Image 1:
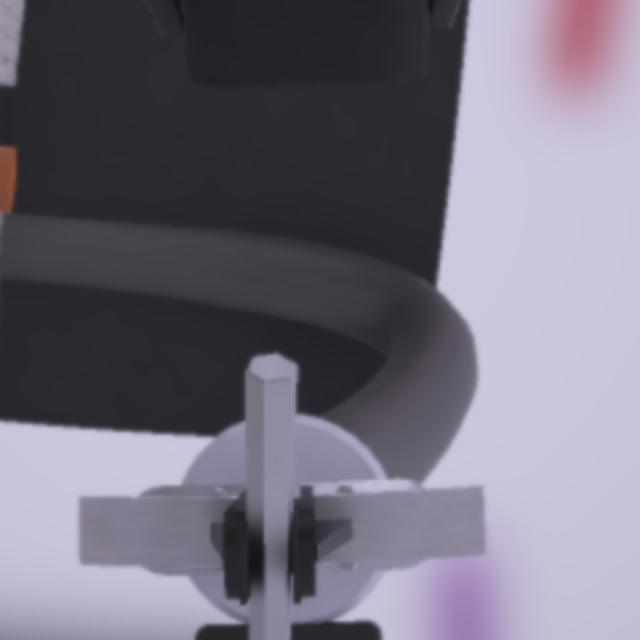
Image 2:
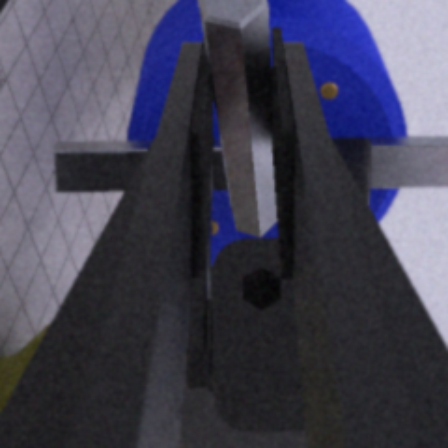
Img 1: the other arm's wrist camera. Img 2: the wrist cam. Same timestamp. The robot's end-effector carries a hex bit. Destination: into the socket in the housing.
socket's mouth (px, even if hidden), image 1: [271, 71]
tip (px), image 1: [271, 366]
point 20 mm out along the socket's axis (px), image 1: [278, 222]
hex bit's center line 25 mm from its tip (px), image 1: [270, 487]
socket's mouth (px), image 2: [261, 288]
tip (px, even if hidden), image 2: [254, 214]
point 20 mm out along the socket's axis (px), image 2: [264, 241]
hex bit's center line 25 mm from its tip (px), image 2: [248, 153]
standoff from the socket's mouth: 45 mm
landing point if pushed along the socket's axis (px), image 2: [250, 329]
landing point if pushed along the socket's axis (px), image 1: [255, 63]
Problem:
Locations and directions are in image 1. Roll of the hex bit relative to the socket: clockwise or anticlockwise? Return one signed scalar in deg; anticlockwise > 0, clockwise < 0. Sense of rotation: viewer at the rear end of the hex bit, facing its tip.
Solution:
11.9
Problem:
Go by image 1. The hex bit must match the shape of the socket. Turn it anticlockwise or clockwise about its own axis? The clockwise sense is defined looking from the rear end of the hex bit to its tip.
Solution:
clockwise
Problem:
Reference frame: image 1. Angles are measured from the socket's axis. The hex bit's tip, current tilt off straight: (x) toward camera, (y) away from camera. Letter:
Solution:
x
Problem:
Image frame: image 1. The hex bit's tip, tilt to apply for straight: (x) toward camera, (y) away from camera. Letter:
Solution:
y
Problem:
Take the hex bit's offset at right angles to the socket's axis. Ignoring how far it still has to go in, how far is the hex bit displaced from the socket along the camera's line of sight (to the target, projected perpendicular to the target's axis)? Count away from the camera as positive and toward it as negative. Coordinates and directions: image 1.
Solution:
+8 mm
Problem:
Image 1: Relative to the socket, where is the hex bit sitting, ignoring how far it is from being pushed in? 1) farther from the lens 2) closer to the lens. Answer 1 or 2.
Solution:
1
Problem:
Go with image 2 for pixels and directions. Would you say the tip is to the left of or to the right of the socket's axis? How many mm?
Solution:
left, 2 mm
